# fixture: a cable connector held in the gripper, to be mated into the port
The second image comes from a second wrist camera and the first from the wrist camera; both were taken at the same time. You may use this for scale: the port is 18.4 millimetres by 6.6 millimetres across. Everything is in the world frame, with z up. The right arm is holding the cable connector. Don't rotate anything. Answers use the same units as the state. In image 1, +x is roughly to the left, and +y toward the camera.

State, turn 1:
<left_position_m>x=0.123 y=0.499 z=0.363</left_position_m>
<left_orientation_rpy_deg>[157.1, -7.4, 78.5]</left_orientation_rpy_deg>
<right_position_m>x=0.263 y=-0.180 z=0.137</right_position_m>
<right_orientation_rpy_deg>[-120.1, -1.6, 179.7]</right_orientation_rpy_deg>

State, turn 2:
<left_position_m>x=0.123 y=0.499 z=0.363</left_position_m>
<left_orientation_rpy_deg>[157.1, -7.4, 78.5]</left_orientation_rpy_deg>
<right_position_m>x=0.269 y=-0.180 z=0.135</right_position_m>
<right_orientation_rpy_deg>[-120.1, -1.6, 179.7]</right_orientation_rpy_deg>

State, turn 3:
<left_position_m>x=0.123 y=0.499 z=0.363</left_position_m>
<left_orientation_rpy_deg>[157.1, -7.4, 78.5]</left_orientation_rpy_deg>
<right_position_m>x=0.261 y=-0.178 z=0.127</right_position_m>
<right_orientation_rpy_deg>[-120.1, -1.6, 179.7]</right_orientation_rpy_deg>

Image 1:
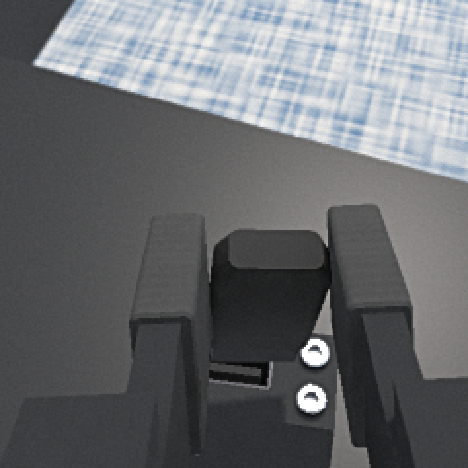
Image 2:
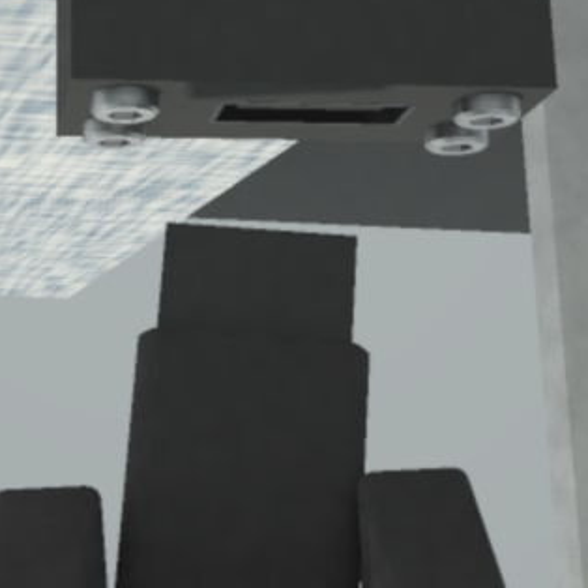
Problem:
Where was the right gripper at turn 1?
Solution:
x=0.263 y=-0.180 z=0.137
